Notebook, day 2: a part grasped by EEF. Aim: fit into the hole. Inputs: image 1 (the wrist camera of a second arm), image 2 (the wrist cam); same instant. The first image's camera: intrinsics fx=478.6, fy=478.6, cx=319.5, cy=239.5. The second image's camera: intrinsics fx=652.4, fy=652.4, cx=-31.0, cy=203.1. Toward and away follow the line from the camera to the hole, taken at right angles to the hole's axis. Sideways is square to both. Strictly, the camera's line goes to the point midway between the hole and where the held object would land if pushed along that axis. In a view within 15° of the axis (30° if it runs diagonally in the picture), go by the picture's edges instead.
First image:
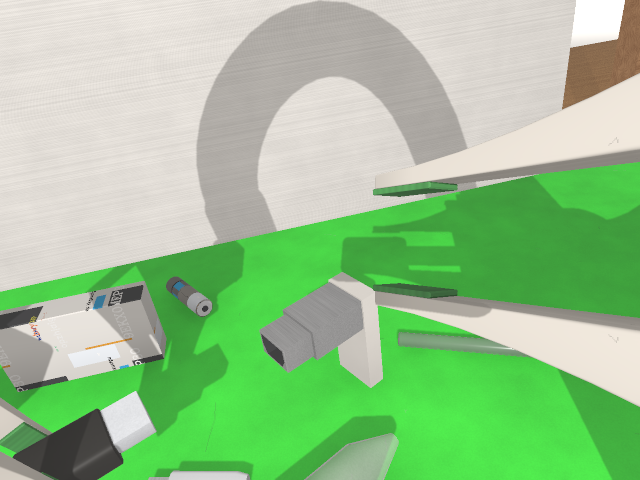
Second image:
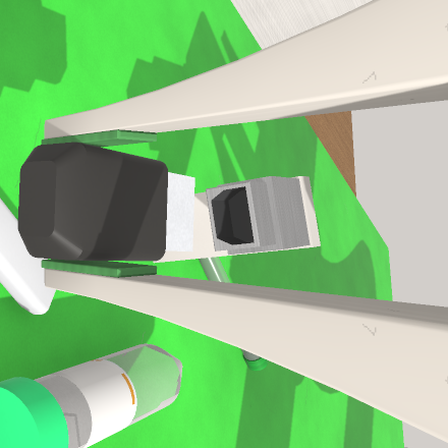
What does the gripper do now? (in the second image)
Swing the part's back end 4° down in the image and 3° towards the camera, pivoting on its tip. Roll it 9° counterclockwise, as seen from its back end. Shift the part 1.3 mm down in the image and 8.7 mm away from the camera. Then slide it straight in.
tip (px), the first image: (147, 413)
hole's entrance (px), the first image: (273, 351)
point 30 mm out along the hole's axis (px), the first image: (221, 383)
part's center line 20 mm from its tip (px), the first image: (101, 440)
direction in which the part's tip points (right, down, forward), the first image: [0.81, -0.41, 0.42]
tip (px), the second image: (172, 214)
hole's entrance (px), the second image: (231, 216)
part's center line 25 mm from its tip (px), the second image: (119, 208)
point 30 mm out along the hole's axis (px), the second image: (195, 218)
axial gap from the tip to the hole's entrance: 64.5 mm
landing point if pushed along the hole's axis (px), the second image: (258, 212)
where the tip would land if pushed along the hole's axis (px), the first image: (269, 338)
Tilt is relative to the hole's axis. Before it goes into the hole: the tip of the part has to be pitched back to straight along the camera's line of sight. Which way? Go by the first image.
Away from the lens
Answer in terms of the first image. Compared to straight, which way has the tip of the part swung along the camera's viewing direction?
Toward the camera
